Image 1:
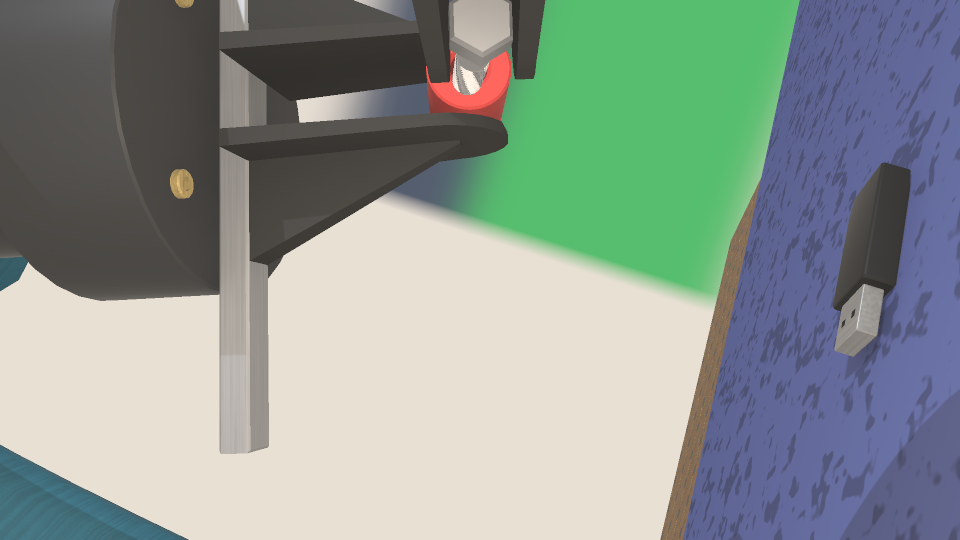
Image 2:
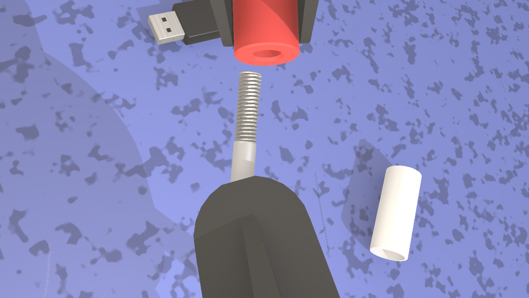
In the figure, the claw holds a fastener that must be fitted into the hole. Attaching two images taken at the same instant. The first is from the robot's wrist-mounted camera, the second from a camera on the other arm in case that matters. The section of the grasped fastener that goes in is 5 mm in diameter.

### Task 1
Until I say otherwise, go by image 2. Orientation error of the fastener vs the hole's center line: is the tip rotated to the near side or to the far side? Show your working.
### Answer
If it were straight, the fastener would be seen about 73° from end-on
It's seen about 75° from end-on
Its back end leans 75 - 73 = 2° to the far side, so its tip points to the near side
Answer: Near side
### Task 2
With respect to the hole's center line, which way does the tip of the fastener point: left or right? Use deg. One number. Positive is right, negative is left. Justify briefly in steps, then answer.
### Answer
Tip at (250, 73)
20 mm back along its center line: (243, 166)
If it were straight, that would be at (253, 166)
The difference has a component of 10.4 px left
At about 4.73 px/mm, that's 10.4 / 4.73 = 2.2 mm
Its back end leans asin(2.2 / 20) = 6° that way, so its tip points right
Answer: 6
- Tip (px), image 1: (467, 80)
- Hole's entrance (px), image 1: (469, 67)
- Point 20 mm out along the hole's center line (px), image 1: (472, 14)
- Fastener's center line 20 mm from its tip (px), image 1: (475, 43)
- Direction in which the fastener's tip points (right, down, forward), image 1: [-0.07, 0.00, 1.00]
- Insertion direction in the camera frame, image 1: [-0.04, 0.11, 0.99]
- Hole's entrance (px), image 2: (267, 56)
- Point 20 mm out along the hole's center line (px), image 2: (270, 147)
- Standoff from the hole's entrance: 4.0 mm
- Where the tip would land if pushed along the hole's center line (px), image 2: (249, 55)
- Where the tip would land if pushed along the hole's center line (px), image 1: (466, 89)
